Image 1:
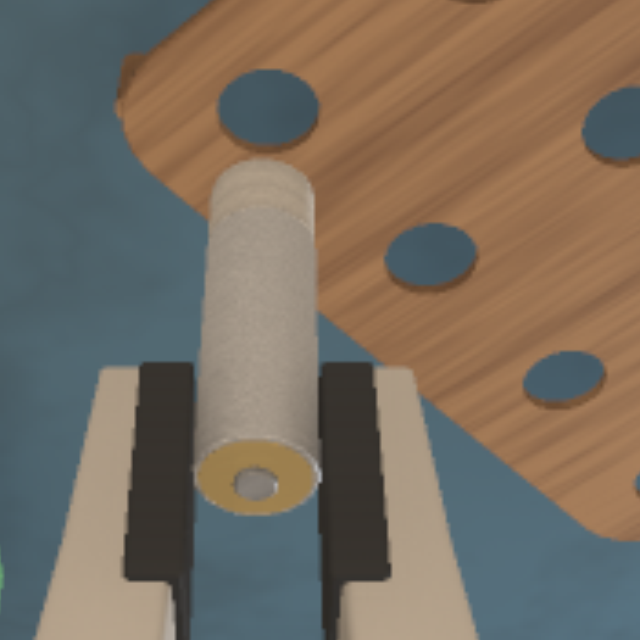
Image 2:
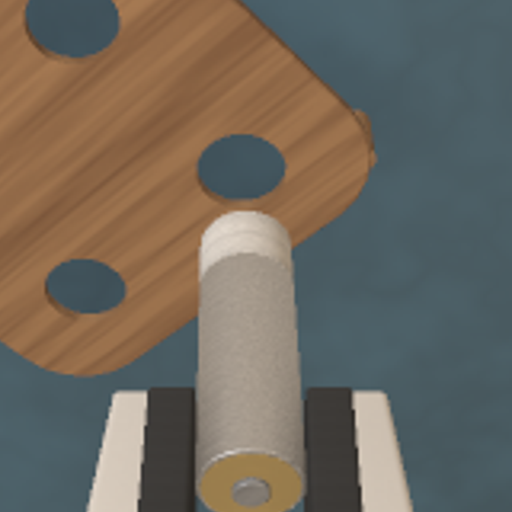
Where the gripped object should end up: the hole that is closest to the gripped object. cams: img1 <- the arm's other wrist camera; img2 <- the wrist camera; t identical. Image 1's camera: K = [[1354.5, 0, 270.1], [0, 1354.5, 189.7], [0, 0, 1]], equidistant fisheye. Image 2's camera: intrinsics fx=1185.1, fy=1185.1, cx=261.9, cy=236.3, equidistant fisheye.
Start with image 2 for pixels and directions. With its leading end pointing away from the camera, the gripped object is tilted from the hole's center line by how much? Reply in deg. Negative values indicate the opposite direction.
0
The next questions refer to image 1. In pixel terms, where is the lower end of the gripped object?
(262,198)
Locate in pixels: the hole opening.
(268,112)
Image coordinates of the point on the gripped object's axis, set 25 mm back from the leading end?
(259,324)
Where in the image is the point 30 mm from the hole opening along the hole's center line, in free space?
(268,241)
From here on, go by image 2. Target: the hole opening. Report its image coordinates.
(241,171)
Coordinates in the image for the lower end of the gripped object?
(245,245)
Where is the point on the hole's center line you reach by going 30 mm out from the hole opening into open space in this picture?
(240,284)
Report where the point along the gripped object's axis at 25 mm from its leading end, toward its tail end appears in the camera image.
(248,354)
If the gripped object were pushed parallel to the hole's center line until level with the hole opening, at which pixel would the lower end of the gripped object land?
(246,171)
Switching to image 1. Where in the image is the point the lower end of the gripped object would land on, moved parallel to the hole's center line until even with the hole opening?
(262,113)
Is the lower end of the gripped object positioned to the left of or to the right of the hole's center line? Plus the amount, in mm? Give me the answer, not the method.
0.8 mm left
